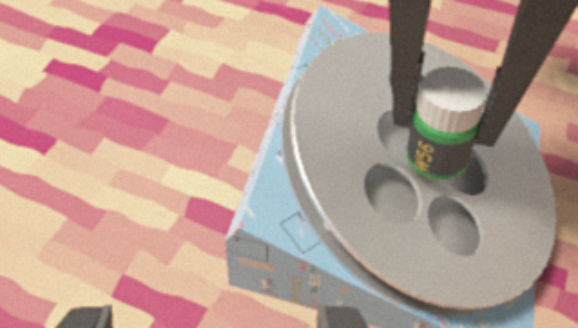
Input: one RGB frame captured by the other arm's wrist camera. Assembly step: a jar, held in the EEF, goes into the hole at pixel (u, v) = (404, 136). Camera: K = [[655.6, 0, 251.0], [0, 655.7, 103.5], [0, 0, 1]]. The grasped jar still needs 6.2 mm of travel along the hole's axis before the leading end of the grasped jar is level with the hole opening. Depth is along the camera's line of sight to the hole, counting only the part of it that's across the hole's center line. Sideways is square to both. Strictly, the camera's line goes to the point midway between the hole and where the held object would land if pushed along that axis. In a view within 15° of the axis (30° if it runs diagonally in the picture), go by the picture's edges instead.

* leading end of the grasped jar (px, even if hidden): (436, 158)
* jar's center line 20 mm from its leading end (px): (444, 127)
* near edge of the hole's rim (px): (386, 150)
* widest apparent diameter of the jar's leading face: 53 px
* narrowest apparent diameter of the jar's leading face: 38 px
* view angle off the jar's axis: 41°
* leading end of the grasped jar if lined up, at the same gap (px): (412, 129)
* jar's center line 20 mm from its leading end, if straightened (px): (465, 136)

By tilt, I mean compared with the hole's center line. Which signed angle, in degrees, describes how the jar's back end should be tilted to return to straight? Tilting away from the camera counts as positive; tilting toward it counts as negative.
+11°

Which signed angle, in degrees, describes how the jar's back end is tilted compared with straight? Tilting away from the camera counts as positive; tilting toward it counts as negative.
-11°

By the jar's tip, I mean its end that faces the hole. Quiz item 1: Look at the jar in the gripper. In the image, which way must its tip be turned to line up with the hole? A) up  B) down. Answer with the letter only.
A

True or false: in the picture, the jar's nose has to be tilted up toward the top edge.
True
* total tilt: 26°
